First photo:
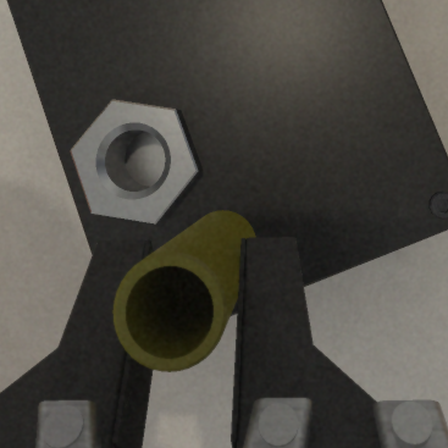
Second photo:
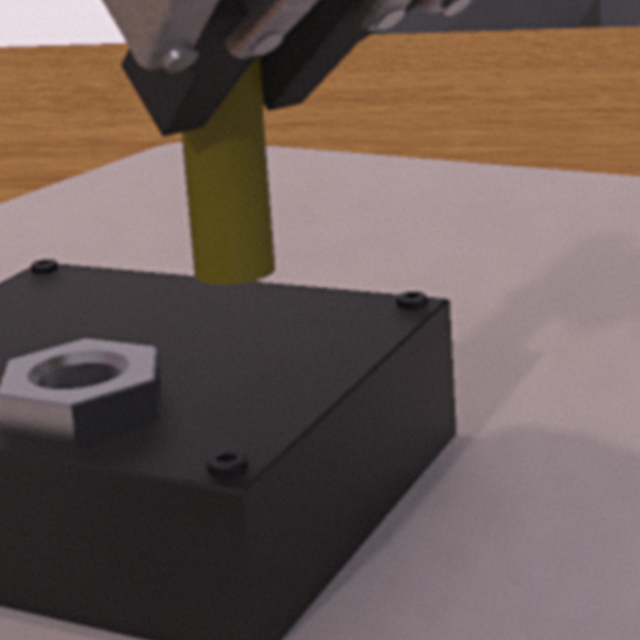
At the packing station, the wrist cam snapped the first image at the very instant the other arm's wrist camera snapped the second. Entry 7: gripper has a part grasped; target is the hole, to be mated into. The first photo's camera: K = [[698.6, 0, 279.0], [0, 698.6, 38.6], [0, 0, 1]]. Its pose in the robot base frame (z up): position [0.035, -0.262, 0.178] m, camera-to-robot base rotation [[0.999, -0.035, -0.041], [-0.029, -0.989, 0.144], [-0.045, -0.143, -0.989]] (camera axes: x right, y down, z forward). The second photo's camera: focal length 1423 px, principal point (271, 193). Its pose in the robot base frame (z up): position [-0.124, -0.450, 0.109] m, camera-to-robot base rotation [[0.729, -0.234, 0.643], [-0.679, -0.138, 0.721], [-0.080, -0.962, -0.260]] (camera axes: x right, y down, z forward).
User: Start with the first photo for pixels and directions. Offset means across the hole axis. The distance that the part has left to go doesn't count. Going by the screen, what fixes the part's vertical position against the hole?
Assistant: Bring it higher

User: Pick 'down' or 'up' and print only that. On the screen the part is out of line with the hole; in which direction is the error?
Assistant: down

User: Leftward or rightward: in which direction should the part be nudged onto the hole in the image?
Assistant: Leftward

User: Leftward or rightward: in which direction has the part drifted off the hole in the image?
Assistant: Rightward

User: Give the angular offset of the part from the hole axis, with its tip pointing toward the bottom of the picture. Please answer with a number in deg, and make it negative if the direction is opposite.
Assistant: 0.7

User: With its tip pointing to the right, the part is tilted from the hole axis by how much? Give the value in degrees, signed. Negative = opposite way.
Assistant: -1.0

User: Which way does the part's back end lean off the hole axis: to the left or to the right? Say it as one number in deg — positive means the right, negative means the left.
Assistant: 1.0
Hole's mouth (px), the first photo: (133, 160)
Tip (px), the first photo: (222, 245)
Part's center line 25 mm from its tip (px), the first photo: (205, 266)
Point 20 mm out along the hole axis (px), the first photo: (106, 163)
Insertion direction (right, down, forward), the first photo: [0.05, 0.14, 0.99]
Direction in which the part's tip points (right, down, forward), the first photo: [0.03, 0.16, 0.99]
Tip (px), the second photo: (234, 271)
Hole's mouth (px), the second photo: (78, 369)
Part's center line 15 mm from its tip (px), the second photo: (227, 181)
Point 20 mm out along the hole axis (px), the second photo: (64, 252)
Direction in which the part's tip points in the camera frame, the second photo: [0.08, 0.97, 0.24]
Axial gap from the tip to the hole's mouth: 13.8 mm
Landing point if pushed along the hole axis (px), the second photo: (242, 351)
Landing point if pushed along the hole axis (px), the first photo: (230, 235)

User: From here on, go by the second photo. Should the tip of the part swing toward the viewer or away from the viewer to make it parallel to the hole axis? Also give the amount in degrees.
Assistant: 1.2° away

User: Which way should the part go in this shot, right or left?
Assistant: It should go left.
